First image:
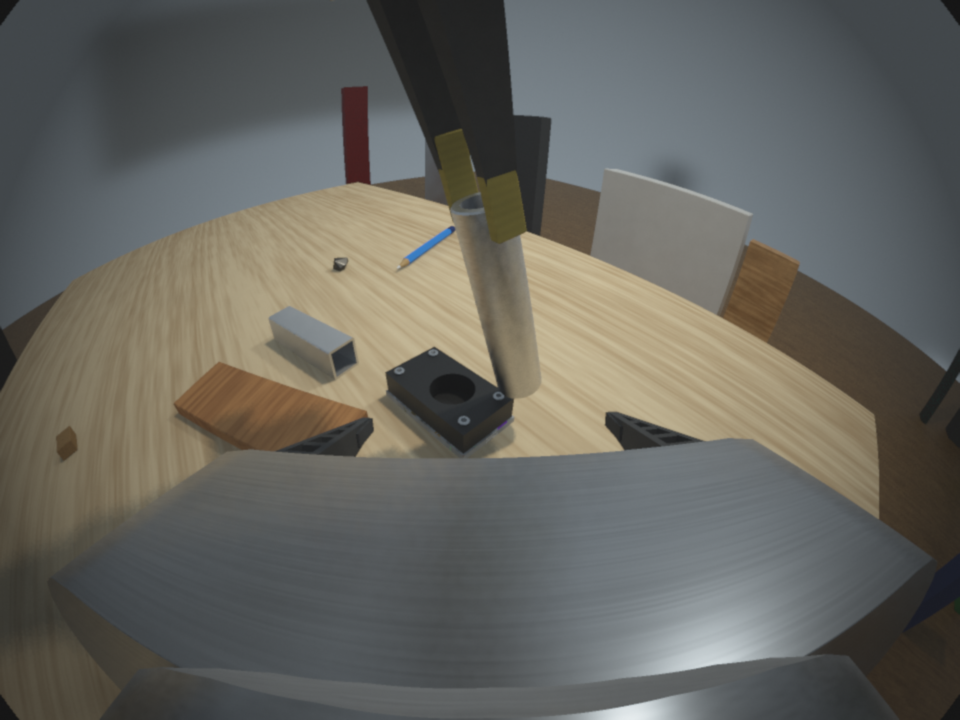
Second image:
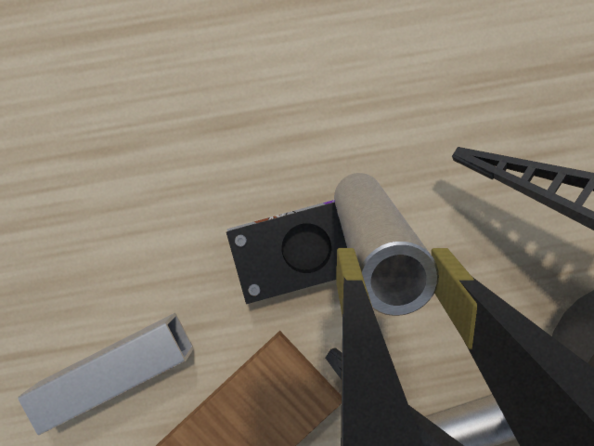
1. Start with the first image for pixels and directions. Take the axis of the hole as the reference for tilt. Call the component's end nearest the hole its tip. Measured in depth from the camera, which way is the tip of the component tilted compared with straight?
Away from the camera
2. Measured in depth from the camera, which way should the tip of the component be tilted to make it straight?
Toward the camera
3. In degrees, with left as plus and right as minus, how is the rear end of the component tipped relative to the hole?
+14°
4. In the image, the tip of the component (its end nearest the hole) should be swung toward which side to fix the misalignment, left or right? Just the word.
left
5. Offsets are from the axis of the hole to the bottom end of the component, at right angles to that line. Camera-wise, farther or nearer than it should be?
Nearer
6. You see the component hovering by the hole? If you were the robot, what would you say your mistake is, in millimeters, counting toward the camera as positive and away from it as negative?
+5.0 mm
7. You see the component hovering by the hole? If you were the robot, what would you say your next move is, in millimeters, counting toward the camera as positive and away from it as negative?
-5.0 mm
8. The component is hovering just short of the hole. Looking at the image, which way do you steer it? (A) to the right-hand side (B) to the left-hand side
B
